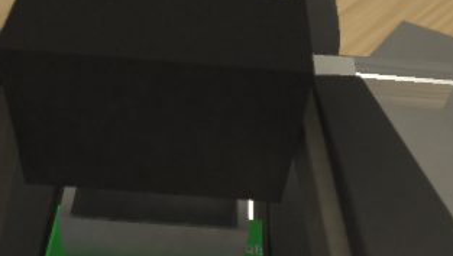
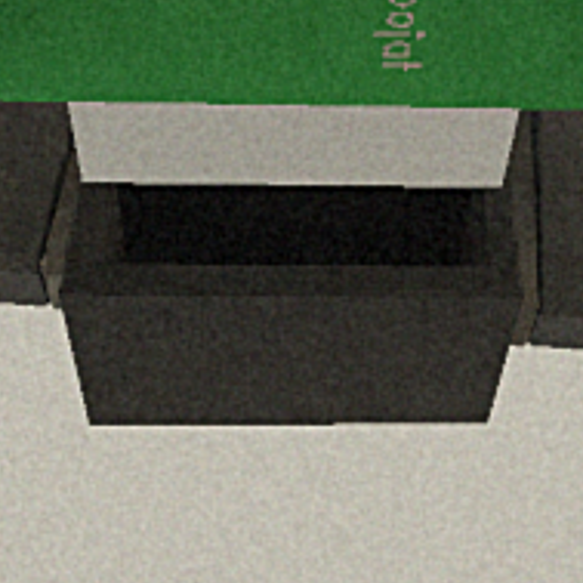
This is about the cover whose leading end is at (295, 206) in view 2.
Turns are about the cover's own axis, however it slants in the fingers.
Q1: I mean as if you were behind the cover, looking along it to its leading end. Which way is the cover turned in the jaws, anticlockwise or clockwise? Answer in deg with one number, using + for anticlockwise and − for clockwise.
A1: -5

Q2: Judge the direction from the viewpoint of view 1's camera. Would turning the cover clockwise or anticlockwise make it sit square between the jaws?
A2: anticlockwise

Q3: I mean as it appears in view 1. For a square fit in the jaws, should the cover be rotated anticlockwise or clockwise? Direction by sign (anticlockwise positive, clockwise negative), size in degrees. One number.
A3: 5
